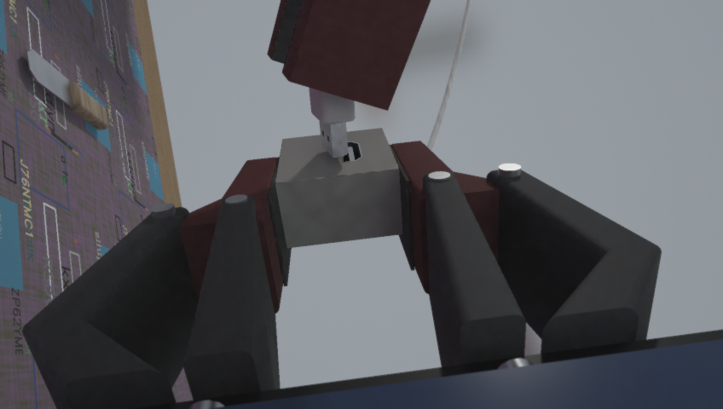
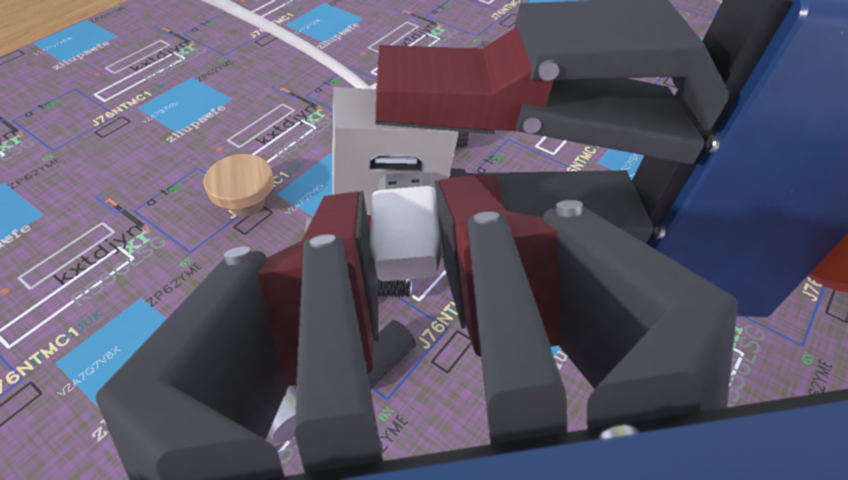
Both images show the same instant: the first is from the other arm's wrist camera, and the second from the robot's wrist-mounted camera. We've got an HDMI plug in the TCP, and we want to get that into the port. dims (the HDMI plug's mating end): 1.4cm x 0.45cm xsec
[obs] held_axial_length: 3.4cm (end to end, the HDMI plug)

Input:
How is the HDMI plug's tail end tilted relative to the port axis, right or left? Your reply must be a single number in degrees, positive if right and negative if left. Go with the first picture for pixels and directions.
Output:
1.9

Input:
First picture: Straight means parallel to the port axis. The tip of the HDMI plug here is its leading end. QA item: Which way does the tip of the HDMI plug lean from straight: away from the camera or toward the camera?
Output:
The tip leans 5.3° toward the camera.

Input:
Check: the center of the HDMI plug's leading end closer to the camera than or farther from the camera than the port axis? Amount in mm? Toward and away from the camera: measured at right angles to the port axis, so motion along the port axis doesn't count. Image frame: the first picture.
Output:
closer, 3 mm

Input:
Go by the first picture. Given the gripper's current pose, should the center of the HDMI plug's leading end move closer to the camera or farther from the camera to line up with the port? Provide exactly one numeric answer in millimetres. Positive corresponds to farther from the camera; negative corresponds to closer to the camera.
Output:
3

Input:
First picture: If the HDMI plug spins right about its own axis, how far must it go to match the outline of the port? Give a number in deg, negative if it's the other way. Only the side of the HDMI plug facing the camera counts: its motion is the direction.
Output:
-11.7
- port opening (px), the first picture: (350, 151)
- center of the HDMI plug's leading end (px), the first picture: (335, 150)
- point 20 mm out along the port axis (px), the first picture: (343, 77)
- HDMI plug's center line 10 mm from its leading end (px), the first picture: (332, 113)
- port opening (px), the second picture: (396, 162)
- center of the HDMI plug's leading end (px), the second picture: (404, 178)
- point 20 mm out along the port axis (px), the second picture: (403, 214)
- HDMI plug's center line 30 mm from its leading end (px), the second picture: (406, 257)
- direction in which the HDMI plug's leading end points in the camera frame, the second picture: [-0.04, -0.69, 0.72]
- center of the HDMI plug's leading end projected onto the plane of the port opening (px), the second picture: (403, 175)
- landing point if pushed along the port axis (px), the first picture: (335, 156)

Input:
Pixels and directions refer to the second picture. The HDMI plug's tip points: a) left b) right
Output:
b

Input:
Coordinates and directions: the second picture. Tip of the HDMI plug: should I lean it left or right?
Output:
Left.
